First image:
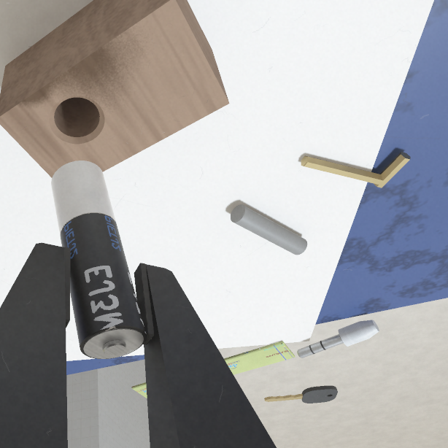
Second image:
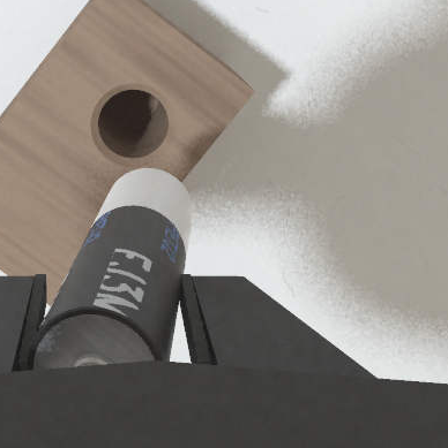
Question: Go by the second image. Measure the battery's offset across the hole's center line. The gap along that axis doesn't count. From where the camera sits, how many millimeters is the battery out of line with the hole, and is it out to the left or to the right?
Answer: 1 mm, to the right

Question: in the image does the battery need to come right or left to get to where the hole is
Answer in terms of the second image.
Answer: left

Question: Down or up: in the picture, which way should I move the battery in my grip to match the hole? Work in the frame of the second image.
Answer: up

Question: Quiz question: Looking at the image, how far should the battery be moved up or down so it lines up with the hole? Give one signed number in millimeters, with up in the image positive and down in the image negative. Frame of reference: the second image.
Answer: +6 mm

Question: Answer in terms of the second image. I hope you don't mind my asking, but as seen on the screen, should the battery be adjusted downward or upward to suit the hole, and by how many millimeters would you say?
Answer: Upward, 6 mm

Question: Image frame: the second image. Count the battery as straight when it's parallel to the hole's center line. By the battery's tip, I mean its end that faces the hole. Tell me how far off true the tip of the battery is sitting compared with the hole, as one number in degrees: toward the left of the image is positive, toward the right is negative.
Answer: -10°

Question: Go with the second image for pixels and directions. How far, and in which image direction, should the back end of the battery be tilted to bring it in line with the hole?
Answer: 10° to the right
